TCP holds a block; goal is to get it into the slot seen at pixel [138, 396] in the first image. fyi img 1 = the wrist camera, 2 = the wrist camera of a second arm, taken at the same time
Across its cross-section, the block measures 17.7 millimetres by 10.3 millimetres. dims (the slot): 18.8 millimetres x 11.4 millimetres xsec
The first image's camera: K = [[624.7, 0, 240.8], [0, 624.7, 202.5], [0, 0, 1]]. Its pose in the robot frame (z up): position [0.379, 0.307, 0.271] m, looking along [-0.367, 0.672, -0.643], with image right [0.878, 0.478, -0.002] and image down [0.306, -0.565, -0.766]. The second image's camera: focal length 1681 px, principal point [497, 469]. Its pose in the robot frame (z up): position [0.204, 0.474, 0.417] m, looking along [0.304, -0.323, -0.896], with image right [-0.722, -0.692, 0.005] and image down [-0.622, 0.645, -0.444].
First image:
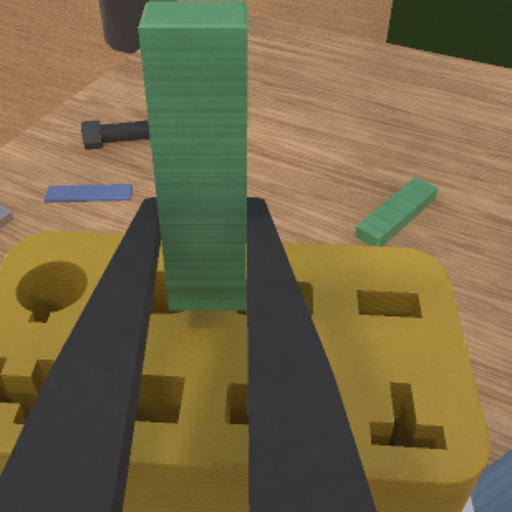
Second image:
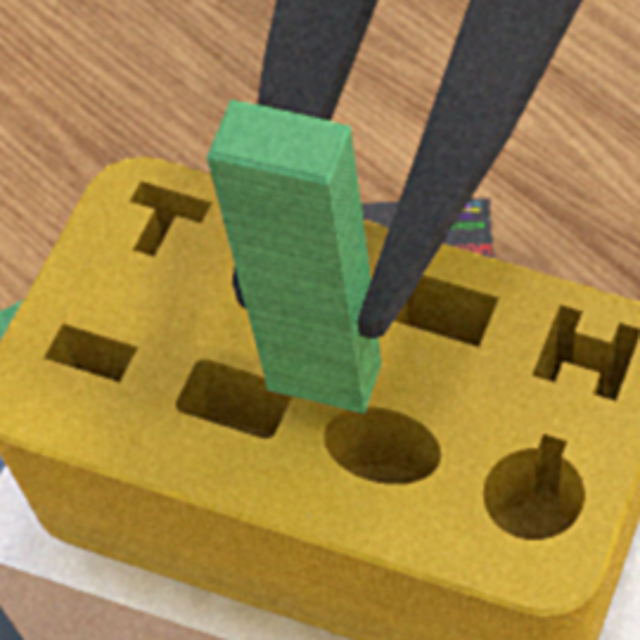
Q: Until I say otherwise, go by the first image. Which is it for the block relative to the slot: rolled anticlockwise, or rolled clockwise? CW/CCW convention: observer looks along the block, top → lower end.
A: anticlockwise
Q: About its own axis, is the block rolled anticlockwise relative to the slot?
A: yes
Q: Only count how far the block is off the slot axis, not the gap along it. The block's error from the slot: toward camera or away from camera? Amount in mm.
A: Away from camera, 20 mm.
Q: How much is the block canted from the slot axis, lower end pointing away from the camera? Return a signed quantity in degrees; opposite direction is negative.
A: -0.9
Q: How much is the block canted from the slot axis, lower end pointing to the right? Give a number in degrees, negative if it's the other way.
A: -0.3
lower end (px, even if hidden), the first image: [208, 296]
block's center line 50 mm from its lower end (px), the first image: [199, 112]
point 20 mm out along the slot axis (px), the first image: [127, 338]
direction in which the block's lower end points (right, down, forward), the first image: [0.00, 0.78, 0.63]
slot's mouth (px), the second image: [441, 307]
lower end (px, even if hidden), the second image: [325, 379]
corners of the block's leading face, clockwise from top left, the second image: [289, 347], [376, 368], [362, 411], [273, 389]
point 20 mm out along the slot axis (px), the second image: [438, 246]
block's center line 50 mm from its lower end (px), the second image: [293, 217]
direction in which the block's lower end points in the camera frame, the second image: [0.00, 0.43, 0.90]
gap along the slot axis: 6 mm
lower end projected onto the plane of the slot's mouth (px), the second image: [328, 395]
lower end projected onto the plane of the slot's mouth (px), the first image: [209, 313]
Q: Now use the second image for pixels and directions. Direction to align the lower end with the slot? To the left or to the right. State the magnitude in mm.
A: right, 22 mm
